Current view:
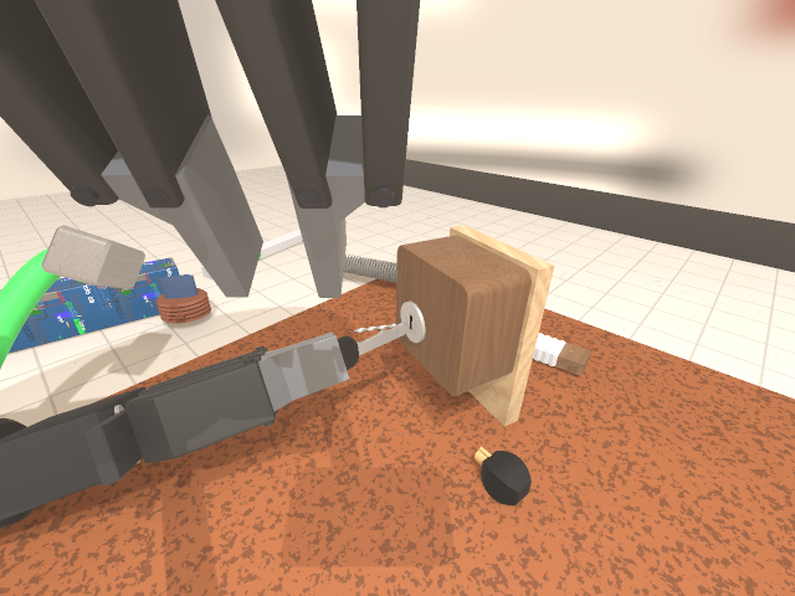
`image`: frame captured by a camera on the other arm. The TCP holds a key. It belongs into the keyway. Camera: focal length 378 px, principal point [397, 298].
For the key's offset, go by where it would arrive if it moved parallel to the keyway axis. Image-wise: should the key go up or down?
Up
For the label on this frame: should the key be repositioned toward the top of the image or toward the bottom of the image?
Top
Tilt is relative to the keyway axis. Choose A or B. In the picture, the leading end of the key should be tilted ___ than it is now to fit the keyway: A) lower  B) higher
A
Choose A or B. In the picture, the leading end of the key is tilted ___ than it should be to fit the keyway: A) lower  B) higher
B
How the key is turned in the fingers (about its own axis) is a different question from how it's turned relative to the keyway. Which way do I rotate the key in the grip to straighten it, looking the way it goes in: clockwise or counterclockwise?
counterclockwise
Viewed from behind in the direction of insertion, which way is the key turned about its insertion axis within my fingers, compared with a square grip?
Clockwise
